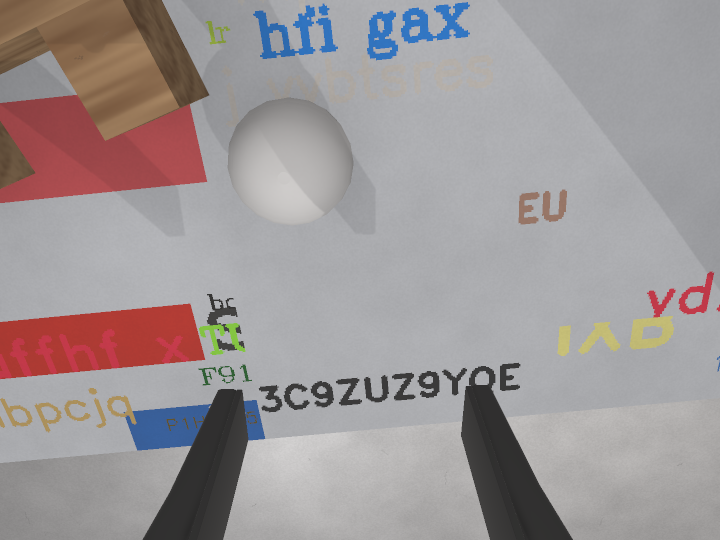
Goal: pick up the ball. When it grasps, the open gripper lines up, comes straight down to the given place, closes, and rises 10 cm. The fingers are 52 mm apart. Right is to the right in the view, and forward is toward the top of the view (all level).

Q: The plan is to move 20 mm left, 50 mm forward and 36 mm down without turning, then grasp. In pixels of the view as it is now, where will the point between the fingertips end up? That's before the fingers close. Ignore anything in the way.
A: [277, 172]

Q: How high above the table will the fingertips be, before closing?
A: 19 mm

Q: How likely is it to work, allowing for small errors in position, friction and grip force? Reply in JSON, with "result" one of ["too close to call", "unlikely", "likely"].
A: {"result": "likely"}

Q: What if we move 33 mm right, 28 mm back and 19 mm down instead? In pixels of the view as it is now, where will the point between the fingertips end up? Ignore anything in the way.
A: [464, 444]
